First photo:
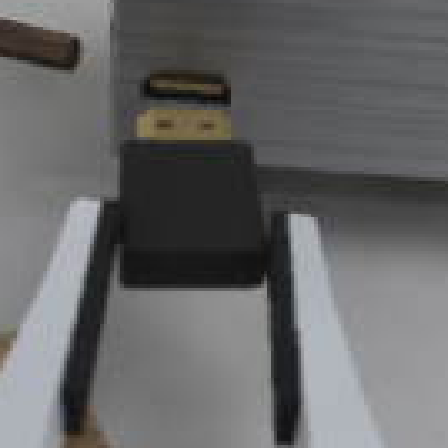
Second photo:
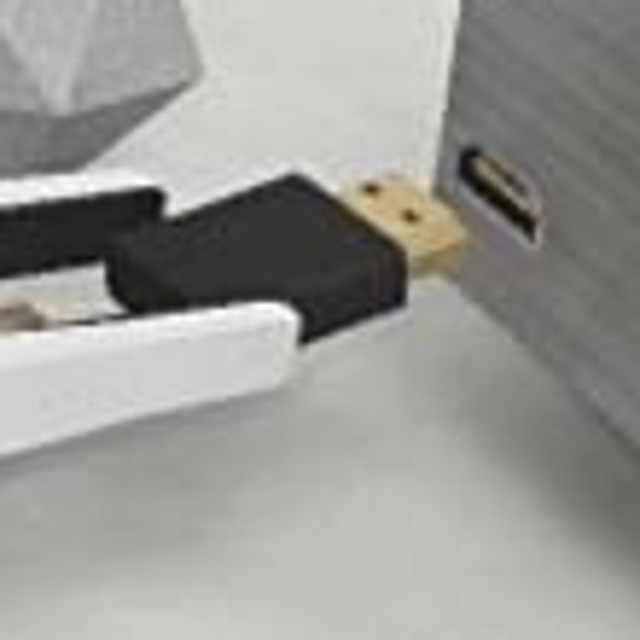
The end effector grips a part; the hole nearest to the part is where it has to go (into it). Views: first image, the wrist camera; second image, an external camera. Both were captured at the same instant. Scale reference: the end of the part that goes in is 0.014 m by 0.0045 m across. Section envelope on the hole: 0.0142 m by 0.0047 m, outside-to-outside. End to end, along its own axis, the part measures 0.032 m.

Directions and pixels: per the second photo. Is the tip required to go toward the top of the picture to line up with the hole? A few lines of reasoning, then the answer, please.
Tip at (425, 210), hole at (498, 188)
Gap along the axis ≈ 8.4 mm
Pushed straight in, it lands at (496, 198)
Its miss has a component of 9.4 px toward the bottom of the picture
Scale that way ≈ 10.18 px/mm
Offset = 9.4 / 10.18 = 0.9 mm
Answer: yes
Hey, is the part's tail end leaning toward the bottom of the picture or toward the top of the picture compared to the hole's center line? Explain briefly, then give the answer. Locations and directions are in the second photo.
Tip at (425, 210)
30 mm back along its center line: (175, 303)
If it were straight, that would be at (161, 252)
The difference has a component of 53.2 px toward the bottom of the picture
At about 10.51 px/mm, that's 53.2 / 10.51 = 5.1 mm
Its tail end leans asin(5.1 / 30) = 10° that way, so its tip points toward the top of the picture
Answer: down
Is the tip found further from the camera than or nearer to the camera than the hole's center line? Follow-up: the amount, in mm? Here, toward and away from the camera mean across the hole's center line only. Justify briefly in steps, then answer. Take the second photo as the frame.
The second photo: tip at (425, 210), hole at (498, 188)
The first photo: tip at (183, 120), hole at (187, 88)
Let g be the gap along the axis, d the offset away from the second photo's camera, and s the offset downward in the second photo
s ≈ 0.9 mm
In the second photo it looks 7.4 mm out along the axis: 0.84 g + 0.54 d = 7.4
In the first photo it looks 0.0 mm across the axis (right is positive): -0.83 d + 0.56 s = 0.0
Solving: g = 8.4 mm, d = 0.6 mm
Answer: 0.6 mm further
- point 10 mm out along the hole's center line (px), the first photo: (183, 119)
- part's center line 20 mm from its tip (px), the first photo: (189, 208)
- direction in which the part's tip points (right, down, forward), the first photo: [-0.10, -0.68, 0.72]
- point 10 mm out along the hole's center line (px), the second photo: (413, 202)
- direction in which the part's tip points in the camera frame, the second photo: [0.84, -0.25, 0.47]
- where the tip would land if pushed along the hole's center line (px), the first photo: (186, 94)
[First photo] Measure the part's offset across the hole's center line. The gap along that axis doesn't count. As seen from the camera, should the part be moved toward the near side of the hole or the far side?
near
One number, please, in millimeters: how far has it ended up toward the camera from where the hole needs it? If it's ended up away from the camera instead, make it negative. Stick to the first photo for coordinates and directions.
-1.1 mm
